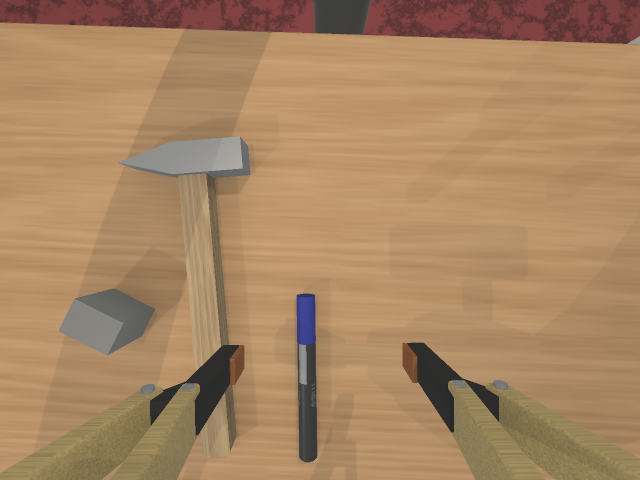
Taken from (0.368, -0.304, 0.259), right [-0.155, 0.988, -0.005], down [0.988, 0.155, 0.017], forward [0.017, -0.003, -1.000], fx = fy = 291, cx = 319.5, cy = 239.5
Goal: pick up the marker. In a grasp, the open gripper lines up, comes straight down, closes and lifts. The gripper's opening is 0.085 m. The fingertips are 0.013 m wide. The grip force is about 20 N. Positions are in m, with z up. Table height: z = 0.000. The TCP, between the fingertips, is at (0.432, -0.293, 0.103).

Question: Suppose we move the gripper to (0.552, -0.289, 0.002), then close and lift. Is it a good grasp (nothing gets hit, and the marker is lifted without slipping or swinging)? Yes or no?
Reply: Yes

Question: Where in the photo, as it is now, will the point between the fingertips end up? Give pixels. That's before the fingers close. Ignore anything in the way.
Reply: (306, 441)

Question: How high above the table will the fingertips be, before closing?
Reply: 0.002 m

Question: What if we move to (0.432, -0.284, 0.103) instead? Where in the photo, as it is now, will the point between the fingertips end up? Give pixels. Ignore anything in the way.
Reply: (341, 358)

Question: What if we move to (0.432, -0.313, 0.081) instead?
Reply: (290, 335)
